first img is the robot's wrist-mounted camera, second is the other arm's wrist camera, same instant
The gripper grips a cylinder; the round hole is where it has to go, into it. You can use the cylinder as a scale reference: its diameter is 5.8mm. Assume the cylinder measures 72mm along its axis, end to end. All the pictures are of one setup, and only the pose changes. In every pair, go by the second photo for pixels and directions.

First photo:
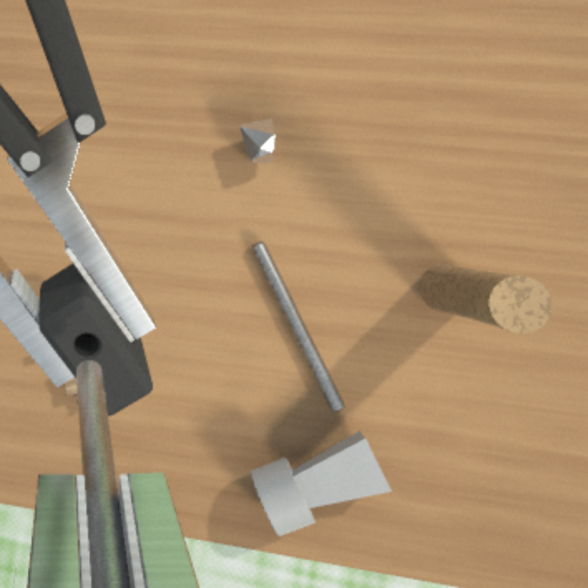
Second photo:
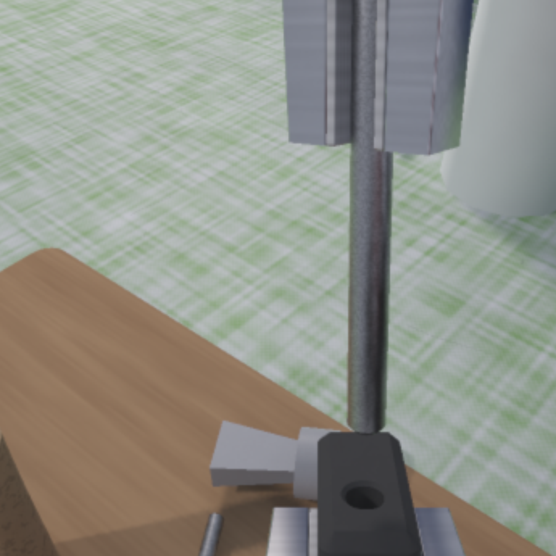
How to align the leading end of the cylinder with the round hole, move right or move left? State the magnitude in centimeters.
0.00 cm
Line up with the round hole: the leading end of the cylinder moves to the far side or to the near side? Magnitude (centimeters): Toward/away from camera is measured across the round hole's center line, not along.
0.00 cm
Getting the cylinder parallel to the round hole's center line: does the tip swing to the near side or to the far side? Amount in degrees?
0.0°
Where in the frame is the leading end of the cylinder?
(366,428)
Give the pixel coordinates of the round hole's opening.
(364,494)
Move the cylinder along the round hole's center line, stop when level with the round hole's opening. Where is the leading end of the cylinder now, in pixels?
(364,494)

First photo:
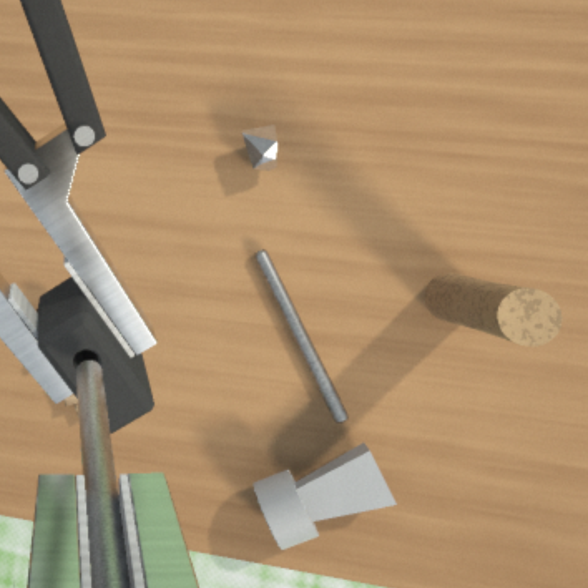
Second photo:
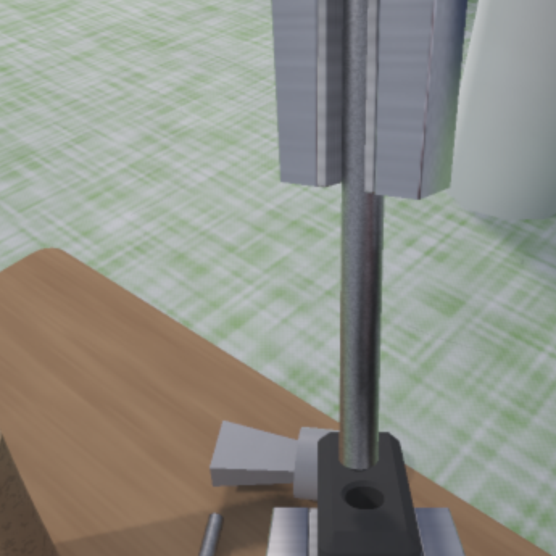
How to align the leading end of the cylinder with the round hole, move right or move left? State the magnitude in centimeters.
Right, 0.11 cm
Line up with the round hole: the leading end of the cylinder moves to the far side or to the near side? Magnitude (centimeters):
Far side, 0.12 cm
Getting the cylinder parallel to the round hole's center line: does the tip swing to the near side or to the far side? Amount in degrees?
0.0°
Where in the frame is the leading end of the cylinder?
(358,463)
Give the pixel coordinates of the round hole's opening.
(364,494)
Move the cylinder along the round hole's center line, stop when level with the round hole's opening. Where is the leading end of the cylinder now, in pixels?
(357,498)

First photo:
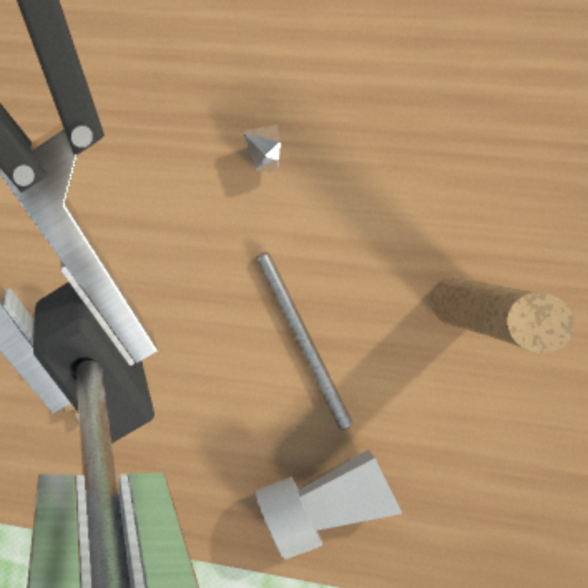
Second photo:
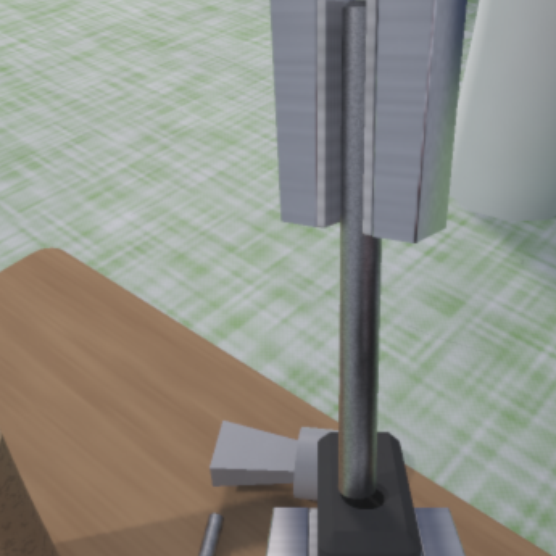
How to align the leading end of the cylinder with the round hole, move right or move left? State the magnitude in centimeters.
Right, 0.12 cm
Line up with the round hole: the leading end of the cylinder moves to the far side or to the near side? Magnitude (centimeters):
Near side, 0.02 cm
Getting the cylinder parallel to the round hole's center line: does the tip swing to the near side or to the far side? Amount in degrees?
0.0°
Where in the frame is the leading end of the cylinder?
(356,492)
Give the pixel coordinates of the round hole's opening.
(364,494)
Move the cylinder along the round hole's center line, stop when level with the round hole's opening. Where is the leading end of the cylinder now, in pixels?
(356,493)

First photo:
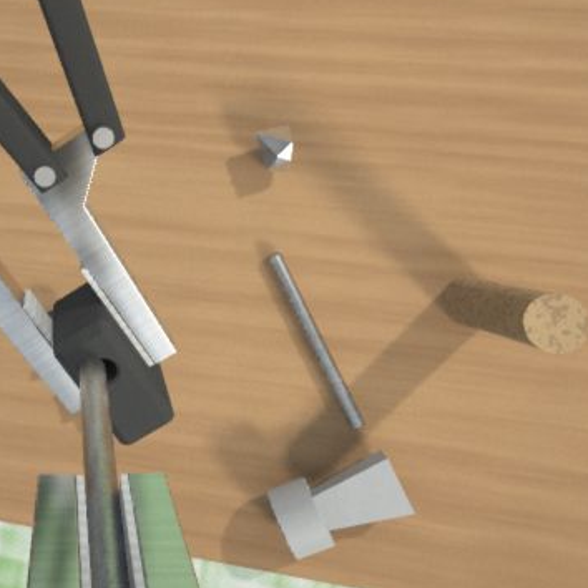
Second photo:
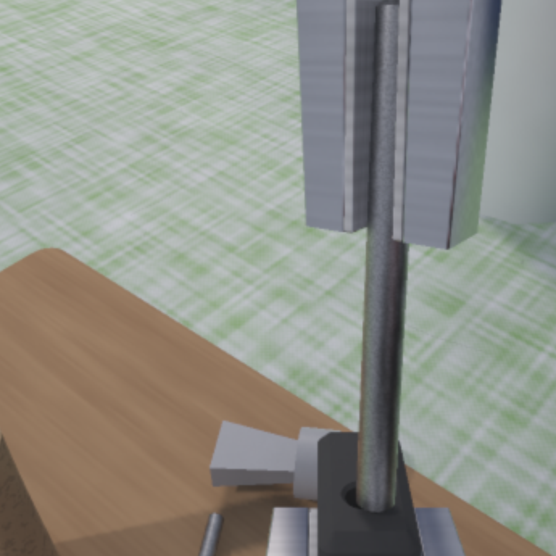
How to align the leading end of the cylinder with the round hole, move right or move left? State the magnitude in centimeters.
Left, 0.16 cm
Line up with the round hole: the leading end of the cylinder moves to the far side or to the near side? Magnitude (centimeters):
Far side, 0.28 cm
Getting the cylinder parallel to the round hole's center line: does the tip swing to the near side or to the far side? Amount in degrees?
Far side, 0.8°
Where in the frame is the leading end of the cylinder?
(375,505)
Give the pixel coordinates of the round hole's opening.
(364,494)
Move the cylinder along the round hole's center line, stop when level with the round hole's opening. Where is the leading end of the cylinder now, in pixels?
(375,506)
